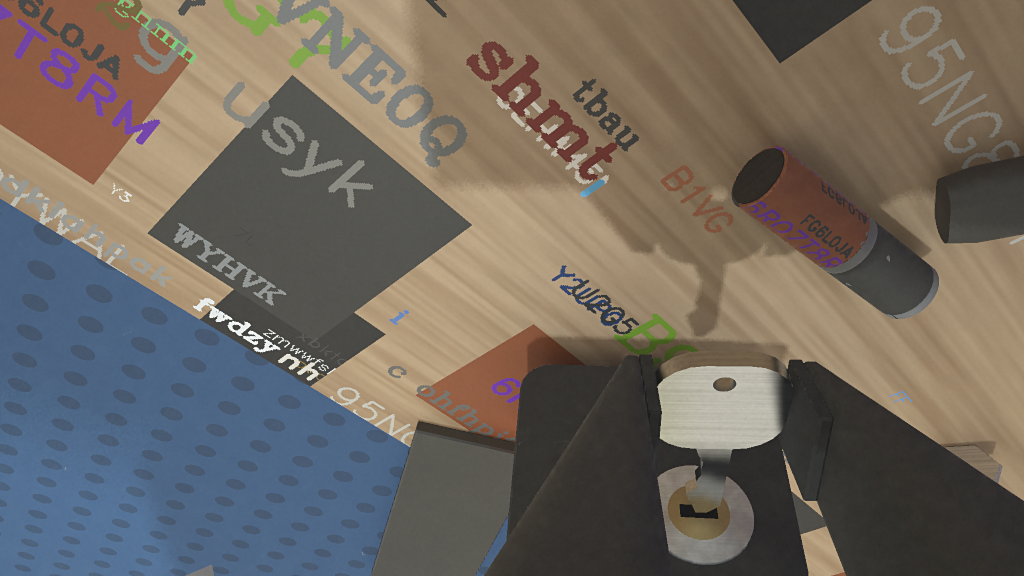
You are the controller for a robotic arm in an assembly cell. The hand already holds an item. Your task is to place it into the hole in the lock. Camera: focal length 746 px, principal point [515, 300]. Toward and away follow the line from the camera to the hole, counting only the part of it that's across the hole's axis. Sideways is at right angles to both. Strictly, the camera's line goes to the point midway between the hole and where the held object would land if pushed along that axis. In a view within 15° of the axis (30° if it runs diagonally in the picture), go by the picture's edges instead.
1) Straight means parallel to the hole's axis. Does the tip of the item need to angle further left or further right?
Further left

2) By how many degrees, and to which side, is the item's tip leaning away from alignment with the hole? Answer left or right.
2 degrees, right

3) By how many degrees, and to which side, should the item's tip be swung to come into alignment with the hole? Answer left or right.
2 degrees, left
